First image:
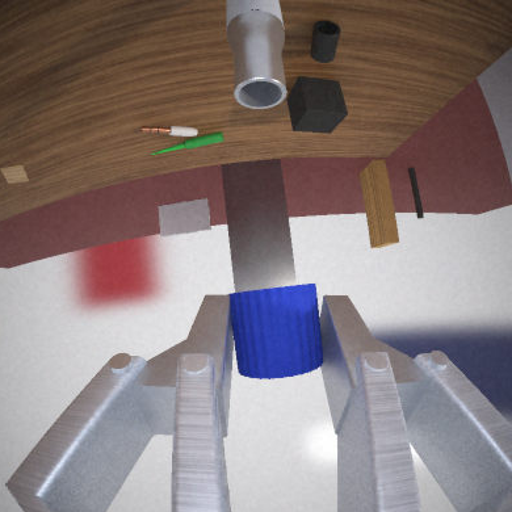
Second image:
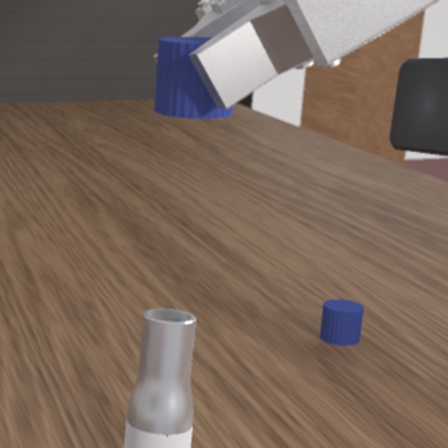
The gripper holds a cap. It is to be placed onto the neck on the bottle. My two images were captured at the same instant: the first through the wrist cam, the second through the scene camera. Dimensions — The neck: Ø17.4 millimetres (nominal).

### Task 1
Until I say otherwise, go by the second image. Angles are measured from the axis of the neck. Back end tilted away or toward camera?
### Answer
toward

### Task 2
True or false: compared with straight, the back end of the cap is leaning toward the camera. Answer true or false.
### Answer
true

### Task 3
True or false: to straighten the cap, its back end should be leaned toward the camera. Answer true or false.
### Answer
false

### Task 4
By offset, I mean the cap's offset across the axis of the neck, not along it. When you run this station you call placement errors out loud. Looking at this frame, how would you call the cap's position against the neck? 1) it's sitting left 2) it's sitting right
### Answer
2

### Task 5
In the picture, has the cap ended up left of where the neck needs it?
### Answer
No

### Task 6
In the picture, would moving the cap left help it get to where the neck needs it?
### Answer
Yes
